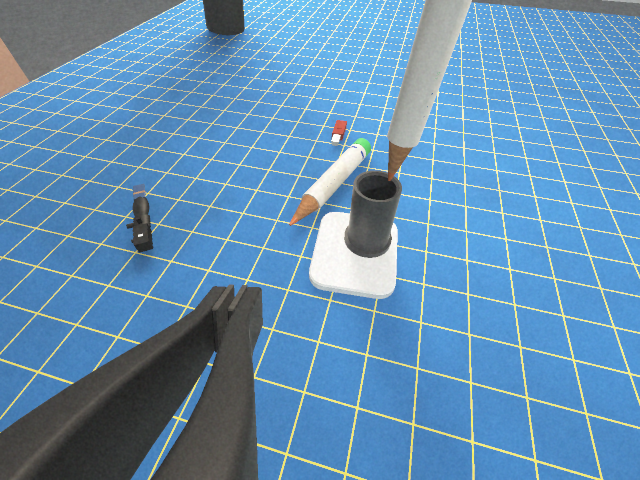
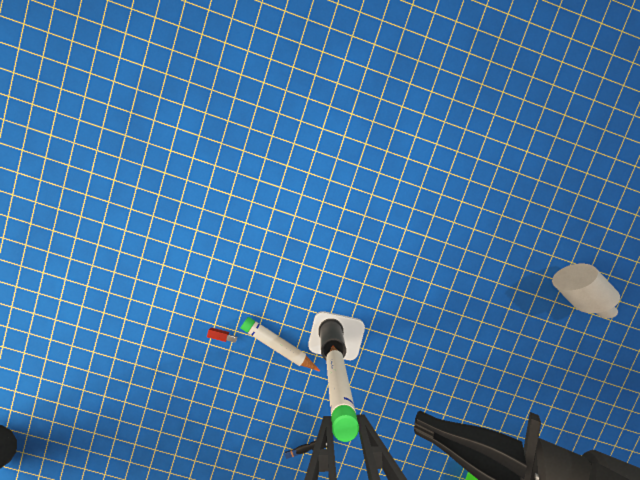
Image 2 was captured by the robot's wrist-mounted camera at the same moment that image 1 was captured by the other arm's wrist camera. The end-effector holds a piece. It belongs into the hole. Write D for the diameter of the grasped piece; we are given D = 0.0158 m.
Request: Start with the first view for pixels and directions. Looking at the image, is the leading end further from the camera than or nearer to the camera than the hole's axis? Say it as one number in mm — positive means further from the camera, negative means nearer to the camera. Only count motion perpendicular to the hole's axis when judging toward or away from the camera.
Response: 2.8
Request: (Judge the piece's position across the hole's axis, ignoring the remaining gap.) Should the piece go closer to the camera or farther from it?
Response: Closer
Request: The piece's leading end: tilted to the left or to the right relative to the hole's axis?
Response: left
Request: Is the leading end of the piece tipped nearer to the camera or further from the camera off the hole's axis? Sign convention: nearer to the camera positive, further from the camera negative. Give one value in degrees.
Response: 1.8
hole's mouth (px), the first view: x=377, y=185
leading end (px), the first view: x=389, y=180
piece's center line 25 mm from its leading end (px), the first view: x=402, y=140
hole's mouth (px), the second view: x=333, y=350
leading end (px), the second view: x=332, y=346
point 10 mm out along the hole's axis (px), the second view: x=334, y=356
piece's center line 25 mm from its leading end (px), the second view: x=334, y=358
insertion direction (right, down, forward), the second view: [-0.02, -0.09, 1.00]
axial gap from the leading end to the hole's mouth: 2.7 mm
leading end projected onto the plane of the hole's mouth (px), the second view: x=332, y=345
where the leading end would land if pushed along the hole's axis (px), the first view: x=388, y=184
